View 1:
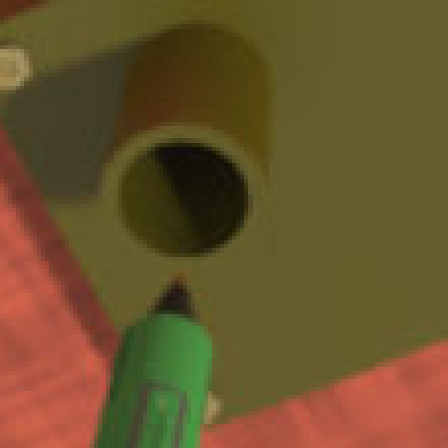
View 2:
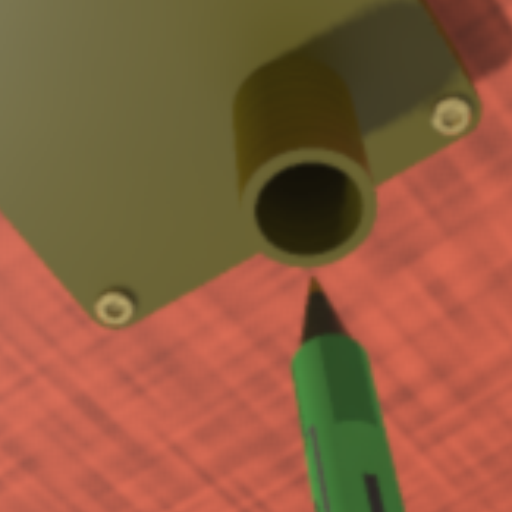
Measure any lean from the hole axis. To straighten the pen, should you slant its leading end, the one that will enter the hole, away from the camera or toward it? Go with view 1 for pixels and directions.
toward
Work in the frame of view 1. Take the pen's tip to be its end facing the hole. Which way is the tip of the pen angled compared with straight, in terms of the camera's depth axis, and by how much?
Away from the camera, 3.1°
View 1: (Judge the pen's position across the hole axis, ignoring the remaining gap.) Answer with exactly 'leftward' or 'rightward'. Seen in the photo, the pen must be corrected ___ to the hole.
leftward
